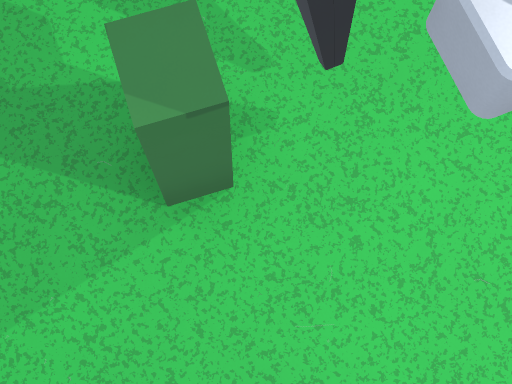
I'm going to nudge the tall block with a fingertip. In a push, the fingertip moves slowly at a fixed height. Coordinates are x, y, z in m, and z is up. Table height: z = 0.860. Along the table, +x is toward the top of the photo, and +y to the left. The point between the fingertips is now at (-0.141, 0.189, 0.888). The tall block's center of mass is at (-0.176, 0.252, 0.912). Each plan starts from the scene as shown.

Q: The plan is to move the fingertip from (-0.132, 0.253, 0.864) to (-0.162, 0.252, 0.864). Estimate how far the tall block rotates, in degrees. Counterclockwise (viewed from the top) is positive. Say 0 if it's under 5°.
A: 0

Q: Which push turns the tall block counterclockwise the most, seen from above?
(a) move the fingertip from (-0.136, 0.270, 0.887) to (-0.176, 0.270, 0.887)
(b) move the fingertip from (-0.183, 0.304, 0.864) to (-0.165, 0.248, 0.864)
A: (a)

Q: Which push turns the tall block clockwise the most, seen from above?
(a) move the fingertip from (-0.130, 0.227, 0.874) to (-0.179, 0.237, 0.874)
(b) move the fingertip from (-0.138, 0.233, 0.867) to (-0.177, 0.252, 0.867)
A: (a)
